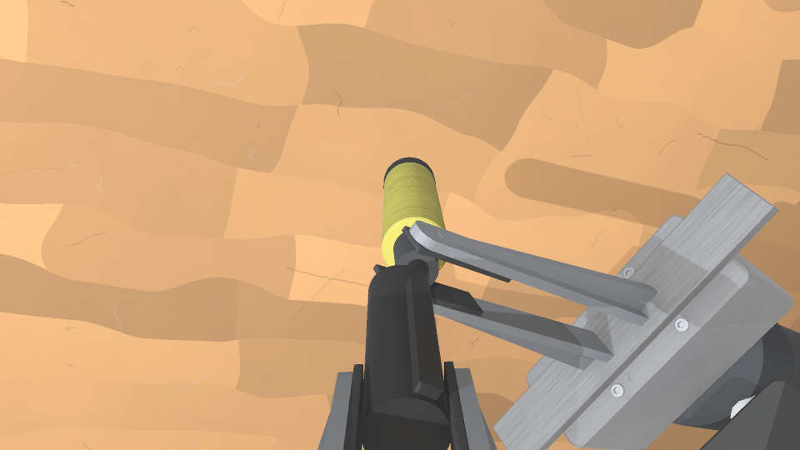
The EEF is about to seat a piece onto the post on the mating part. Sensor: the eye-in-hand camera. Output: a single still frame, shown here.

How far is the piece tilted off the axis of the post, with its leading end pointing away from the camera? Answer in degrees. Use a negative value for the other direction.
-1.6
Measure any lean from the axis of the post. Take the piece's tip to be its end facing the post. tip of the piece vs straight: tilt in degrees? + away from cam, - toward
-1.6°
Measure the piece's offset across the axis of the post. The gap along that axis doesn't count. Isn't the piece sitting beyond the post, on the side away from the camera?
Yes
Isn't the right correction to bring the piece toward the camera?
Yes
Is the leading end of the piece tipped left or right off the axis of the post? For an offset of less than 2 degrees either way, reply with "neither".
neither
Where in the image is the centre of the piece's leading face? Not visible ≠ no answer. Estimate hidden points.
[399, 292]
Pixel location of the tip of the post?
[418, 285]
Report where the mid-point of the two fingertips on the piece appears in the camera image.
[404, 383]
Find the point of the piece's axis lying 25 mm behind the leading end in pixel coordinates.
[402, 347]
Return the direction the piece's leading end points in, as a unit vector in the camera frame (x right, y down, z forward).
[-0.02, -0.36, 0.93]
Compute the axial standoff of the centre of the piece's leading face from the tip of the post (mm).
1.6
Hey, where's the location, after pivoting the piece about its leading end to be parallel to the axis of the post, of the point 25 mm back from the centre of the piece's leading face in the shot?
[400, 344]
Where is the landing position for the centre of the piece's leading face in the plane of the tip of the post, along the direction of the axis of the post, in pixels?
[399, 290]
